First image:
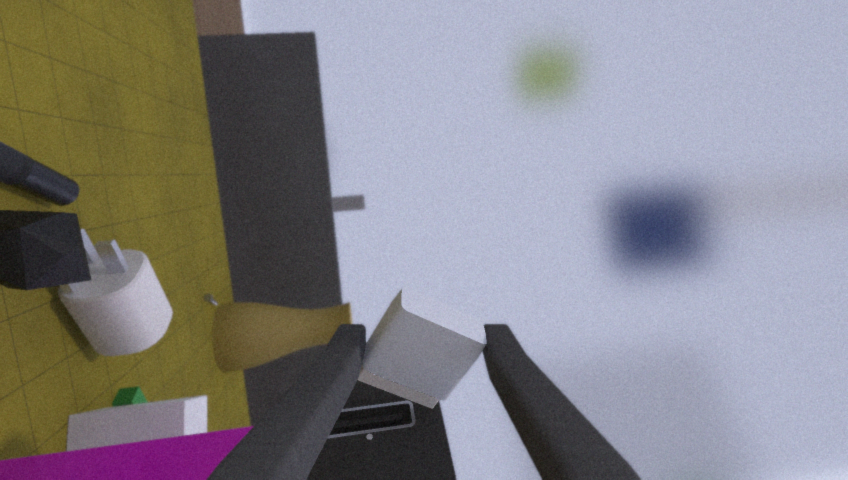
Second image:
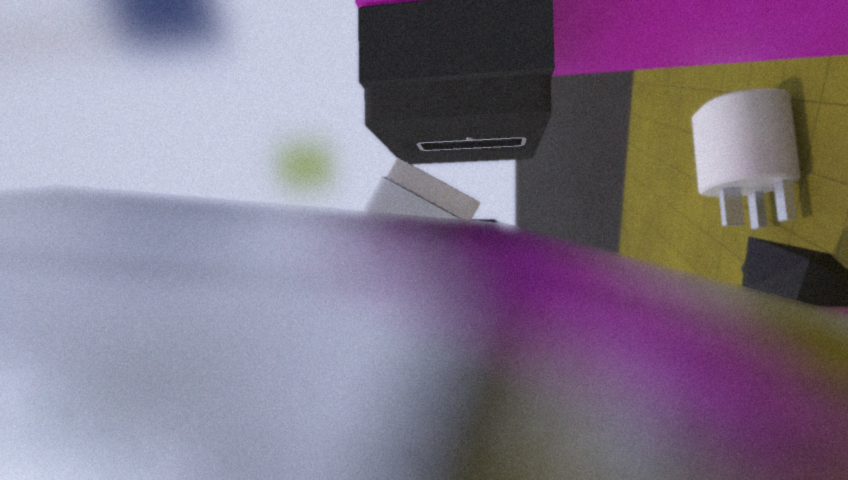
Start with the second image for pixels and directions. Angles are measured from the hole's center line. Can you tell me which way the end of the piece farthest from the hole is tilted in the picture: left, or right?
Left
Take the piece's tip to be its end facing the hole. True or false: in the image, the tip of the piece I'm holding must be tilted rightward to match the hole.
False
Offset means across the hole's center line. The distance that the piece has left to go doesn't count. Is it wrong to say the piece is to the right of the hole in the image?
Yes
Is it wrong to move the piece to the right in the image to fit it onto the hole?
No
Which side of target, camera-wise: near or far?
Far.
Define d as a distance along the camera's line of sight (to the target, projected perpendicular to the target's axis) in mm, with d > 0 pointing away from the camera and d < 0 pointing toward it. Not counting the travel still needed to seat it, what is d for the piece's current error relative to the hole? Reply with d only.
4.7
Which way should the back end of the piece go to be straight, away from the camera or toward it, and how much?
Toward the camera, 3 degrees.
